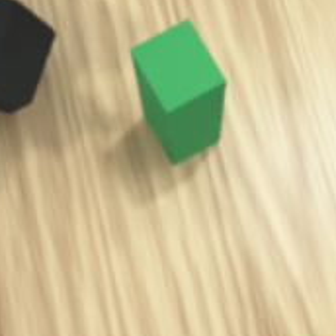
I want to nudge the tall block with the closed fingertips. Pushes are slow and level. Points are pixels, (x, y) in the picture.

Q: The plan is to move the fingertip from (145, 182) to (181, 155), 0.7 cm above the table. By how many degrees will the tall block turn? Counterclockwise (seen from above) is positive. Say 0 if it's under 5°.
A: 24
